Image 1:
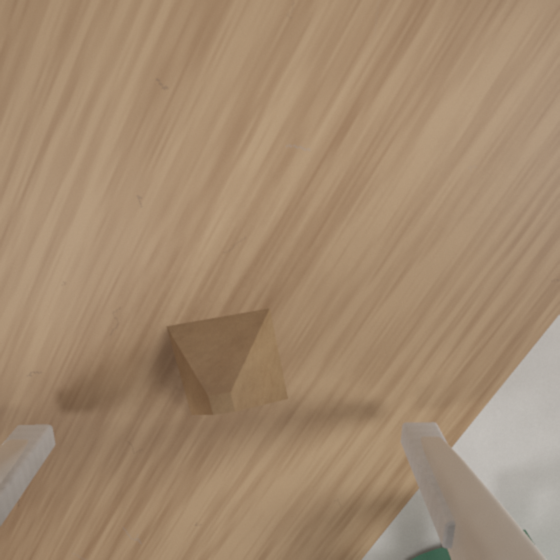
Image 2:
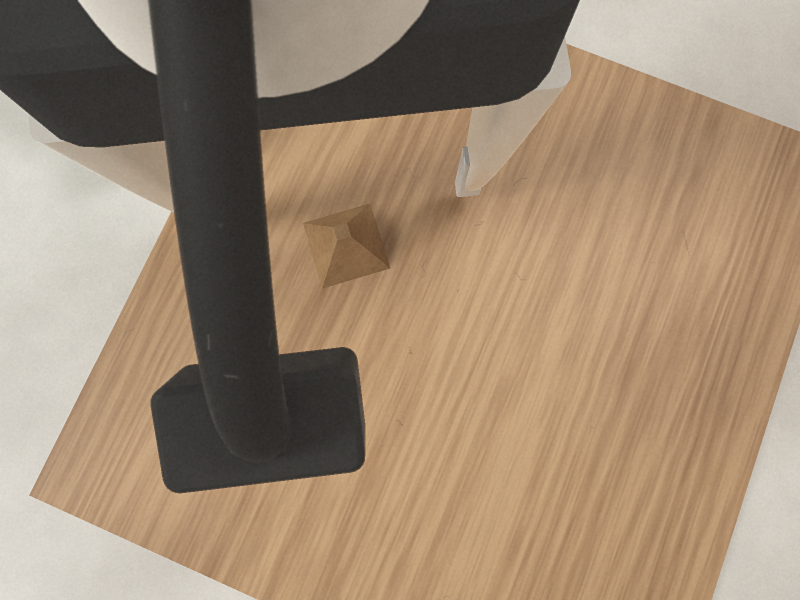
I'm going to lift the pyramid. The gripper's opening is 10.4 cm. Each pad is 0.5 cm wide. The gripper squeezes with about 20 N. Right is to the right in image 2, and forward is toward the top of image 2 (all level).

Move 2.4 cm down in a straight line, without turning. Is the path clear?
No
